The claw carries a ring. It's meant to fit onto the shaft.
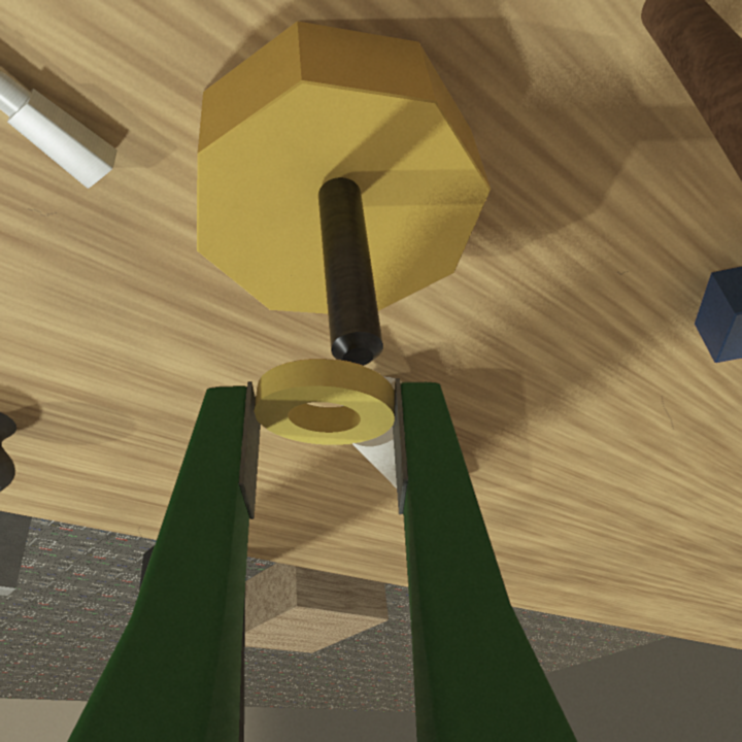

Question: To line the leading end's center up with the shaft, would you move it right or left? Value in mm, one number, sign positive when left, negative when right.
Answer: -6
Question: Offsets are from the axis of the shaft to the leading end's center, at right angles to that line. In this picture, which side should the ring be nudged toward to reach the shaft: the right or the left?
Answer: It should be nudged toward the right.
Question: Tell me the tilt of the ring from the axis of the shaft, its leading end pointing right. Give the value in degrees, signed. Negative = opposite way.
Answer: 8
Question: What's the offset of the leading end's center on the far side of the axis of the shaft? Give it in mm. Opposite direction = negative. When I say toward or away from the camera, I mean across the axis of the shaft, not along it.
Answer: -5
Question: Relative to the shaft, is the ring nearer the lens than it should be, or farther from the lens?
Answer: Nearer
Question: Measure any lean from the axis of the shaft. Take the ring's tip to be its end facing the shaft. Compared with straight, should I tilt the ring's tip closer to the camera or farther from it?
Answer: Farther from the camera.
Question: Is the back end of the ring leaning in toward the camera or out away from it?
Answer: away
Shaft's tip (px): [358, 357]
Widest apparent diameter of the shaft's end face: 31 px
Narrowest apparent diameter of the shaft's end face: 19 px
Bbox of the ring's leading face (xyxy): [257, 357, 394, 420]
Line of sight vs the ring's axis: 63°
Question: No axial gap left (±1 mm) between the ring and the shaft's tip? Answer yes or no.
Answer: No
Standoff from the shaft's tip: 10 mm
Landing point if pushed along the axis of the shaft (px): [322, 342]
